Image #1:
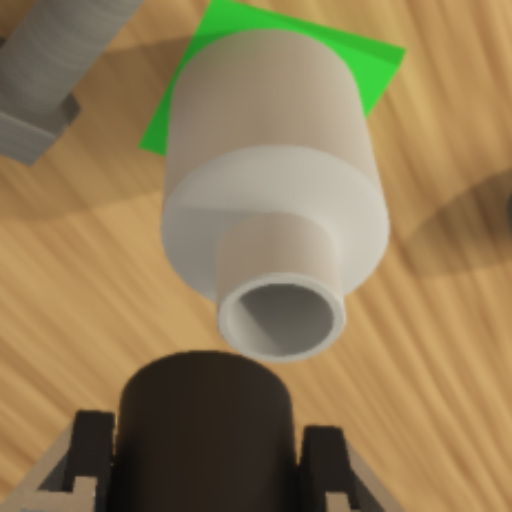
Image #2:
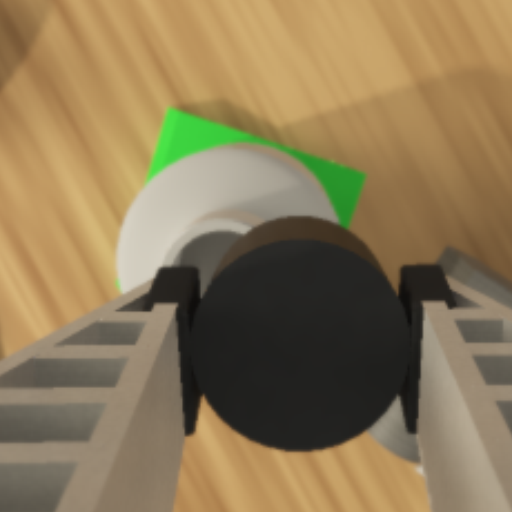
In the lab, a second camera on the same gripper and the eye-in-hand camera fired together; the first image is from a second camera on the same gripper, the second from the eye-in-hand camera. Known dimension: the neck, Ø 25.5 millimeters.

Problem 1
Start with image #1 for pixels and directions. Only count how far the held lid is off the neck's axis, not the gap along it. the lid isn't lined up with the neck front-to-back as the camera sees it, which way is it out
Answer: forward, toward the camera

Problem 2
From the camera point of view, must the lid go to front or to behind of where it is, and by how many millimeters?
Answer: To behind, 1.6 mm
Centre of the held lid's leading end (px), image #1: (205, 407)
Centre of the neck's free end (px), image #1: (280, 320)
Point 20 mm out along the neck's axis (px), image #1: (287, 415)
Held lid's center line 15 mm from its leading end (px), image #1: (204, 493)
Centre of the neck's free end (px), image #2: (223, 284)
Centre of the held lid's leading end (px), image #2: (299, 304)
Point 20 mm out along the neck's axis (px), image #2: (213, 307)
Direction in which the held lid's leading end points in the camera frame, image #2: [0.01, -0.18, 0.98]
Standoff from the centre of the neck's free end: 19.3 mm
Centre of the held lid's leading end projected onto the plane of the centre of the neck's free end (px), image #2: (298, 282)
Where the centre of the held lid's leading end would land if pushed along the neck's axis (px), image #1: (207, 316)
